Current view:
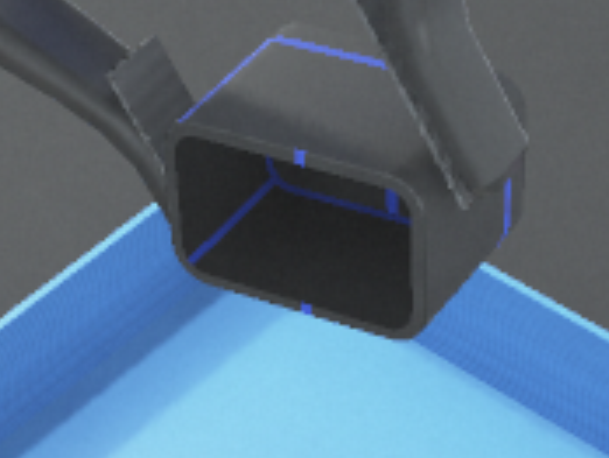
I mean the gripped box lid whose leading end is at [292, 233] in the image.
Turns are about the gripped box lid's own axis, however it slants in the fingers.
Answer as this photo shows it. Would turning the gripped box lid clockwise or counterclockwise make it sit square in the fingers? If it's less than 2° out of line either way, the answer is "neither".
Counterclockwise
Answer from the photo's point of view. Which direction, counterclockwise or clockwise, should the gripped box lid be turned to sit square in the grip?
Counterclockwise
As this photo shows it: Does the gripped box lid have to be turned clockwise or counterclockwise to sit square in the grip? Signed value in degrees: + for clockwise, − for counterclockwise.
-31
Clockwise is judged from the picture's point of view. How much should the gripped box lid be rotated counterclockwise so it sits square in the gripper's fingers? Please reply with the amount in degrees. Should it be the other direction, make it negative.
31
